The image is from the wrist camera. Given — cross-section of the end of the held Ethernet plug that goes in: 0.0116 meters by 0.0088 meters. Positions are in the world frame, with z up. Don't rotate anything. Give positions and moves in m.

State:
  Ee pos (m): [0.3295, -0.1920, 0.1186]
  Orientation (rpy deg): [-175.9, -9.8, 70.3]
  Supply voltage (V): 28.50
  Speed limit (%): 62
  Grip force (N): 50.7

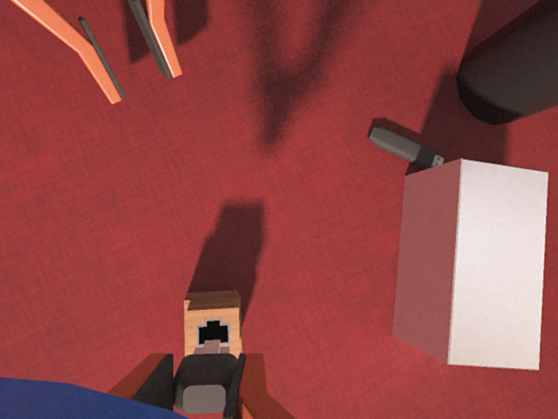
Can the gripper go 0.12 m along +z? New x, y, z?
[0.3295, -0.1920, 0.2386]
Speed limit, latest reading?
62%
